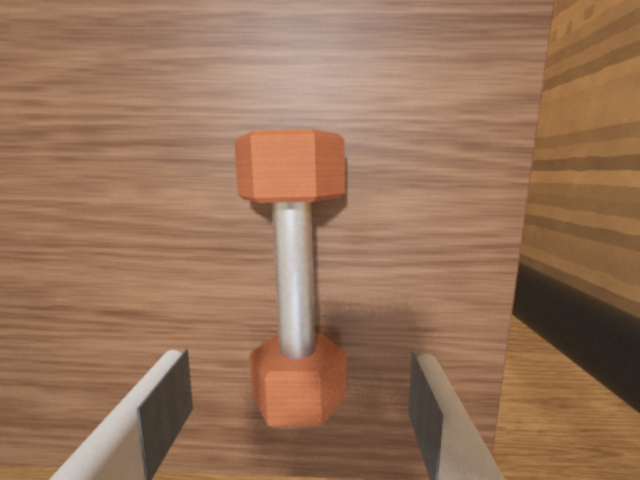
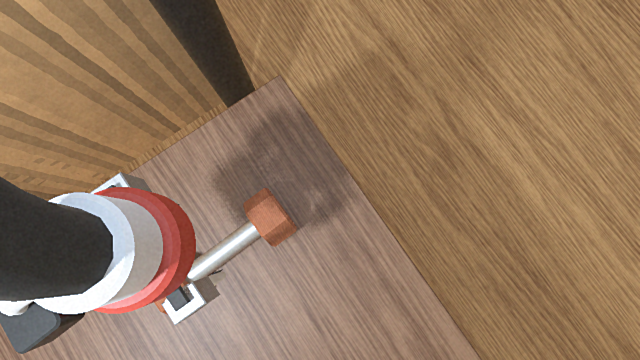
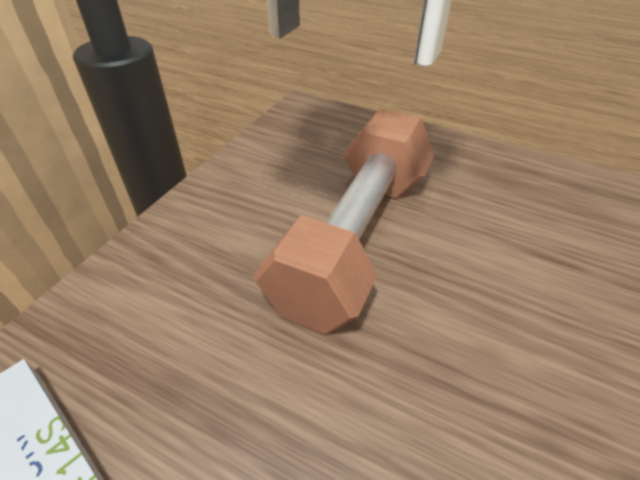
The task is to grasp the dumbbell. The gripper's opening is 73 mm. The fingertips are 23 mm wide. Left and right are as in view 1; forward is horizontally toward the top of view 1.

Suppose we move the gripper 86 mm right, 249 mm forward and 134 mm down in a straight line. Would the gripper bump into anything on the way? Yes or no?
Yes
